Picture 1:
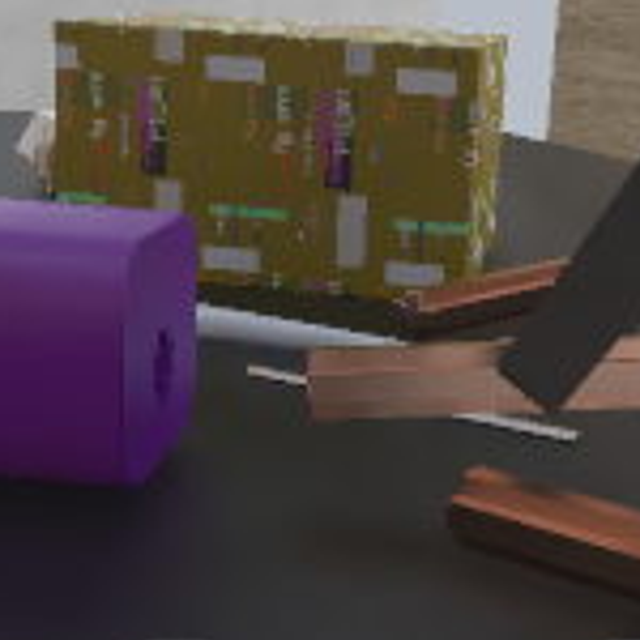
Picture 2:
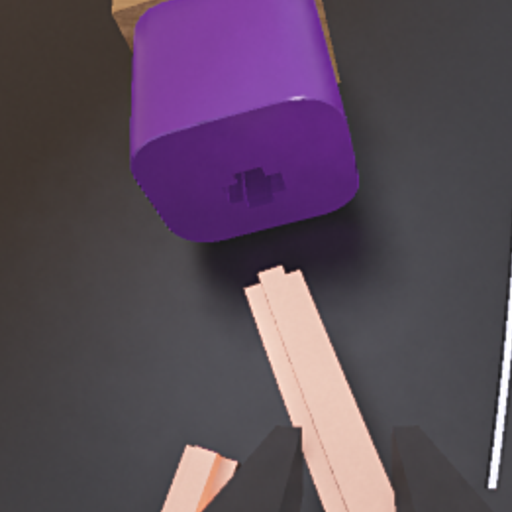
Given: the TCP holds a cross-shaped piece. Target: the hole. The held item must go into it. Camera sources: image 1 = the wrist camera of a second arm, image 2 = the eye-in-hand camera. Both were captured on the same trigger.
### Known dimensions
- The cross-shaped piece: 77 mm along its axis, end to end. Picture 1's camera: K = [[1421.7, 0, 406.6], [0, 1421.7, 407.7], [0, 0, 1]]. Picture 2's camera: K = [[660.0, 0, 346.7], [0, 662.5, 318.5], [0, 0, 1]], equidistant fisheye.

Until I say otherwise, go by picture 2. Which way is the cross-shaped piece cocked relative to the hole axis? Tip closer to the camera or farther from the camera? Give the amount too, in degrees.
6° farther
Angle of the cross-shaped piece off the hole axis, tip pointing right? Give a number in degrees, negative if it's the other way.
-10
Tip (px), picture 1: (307, 383)
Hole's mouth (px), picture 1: (163, 367)
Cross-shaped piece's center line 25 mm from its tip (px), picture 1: (445, 378)
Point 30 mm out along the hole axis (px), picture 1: (326, 381)
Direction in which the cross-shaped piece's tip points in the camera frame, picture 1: [-1.00, 0.04, -0.08]
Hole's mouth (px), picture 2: (254, 188)
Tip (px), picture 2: (273, 285)
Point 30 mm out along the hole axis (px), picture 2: (270, 298)
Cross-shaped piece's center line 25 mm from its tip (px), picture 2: (310, 381)
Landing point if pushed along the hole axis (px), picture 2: (259, 190)
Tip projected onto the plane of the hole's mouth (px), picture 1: (164, 371)
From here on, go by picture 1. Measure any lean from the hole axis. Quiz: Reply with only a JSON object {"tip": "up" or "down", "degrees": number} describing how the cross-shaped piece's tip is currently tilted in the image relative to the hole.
{"tip": "down", "degrees": 7}
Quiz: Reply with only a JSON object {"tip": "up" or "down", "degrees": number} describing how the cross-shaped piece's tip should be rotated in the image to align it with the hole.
{"tip": "up", "degrees": 7}
